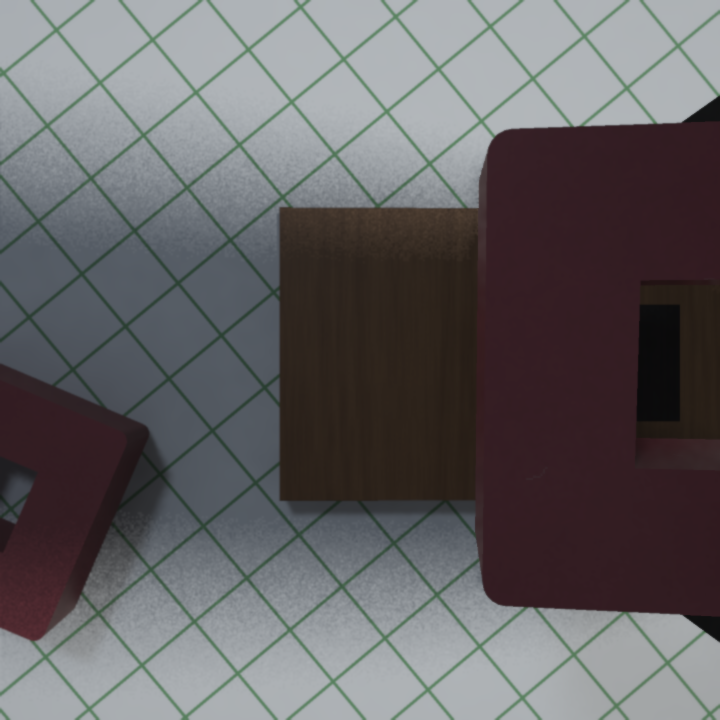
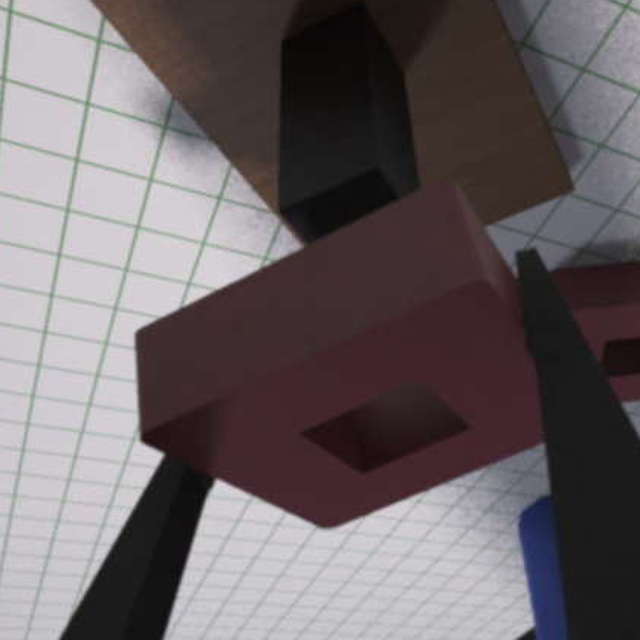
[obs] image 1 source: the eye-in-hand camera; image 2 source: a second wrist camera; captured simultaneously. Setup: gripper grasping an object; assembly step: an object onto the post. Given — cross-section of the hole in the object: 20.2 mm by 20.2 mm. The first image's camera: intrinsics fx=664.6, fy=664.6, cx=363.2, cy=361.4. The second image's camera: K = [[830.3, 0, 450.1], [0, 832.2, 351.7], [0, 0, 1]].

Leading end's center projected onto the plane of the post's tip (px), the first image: (607, 362)
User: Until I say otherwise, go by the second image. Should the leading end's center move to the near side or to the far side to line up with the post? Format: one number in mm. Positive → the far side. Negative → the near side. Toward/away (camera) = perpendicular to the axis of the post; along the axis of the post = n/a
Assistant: -2.1
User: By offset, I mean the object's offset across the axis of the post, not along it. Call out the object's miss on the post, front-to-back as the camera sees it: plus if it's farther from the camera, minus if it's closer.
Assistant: +2.1 mm
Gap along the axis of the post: 24.4 mm
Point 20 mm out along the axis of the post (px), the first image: (680, 363)
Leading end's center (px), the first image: (679, 362)
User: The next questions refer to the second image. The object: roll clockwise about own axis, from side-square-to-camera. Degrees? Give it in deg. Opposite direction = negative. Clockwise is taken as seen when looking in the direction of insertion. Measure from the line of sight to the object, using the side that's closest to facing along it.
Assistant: -21
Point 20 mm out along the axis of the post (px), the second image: (360, 310)
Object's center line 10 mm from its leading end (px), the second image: (379, 389)
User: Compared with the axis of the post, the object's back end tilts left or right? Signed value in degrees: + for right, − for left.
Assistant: 8
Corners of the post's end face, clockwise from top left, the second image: (277, 210), (377, 166), (427, 240), (334, 277)
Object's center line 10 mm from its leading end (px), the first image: (709, 369)
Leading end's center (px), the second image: (367, 338)
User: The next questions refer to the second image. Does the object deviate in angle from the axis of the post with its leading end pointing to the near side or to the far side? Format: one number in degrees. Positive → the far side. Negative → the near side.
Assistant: -5
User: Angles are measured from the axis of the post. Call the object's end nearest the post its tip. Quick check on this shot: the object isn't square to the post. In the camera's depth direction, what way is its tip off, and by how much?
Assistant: Toward the camera, 5°
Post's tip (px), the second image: (355, 226)
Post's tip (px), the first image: (621, 363)
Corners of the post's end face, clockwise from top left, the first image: (563, 304), (679, 304), (679, 421), (563, 421)
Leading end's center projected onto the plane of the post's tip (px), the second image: (360, 234)
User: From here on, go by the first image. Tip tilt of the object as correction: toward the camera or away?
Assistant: As correction, the tip should be tilted 8° toward the camera.
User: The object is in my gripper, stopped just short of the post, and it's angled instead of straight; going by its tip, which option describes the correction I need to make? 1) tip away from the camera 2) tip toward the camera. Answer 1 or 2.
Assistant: 2
